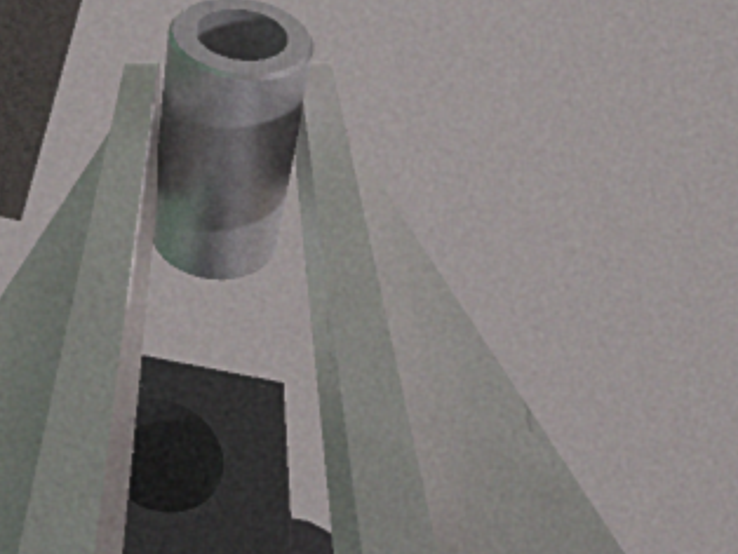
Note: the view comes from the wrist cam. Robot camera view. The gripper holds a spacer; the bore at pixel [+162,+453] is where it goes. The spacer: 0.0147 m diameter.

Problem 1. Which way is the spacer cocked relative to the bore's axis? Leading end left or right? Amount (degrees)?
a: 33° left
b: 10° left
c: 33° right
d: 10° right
d
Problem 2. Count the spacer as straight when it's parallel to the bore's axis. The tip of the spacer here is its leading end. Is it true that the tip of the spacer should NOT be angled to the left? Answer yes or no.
no
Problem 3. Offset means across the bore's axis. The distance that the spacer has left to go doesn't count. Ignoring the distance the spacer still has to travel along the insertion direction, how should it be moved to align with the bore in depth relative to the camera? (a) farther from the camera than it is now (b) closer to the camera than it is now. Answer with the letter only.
b
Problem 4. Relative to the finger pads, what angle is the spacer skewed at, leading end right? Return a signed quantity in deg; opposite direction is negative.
-6
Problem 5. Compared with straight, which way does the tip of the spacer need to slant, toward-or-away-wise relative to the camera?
Toward the camera
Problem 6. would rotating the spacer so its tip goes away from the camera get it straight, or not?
no
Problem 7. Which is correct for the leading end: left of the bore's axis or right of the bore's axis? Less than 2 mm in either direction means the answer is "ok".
left
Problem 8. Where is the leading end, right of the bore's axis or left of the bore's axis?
left
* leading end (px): [214, 232]
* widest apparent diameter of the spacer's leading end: 128 px
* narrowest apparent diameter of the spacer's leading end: 89 px
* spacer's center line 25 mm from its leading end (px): [239, 54]
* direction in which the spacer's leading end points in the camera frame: [-0.11, 0.82, 0.57]
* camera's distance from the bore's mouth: 13.3 cm
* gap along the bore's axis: 24.6 mm
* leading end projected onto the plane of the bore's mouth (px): [160, 367]
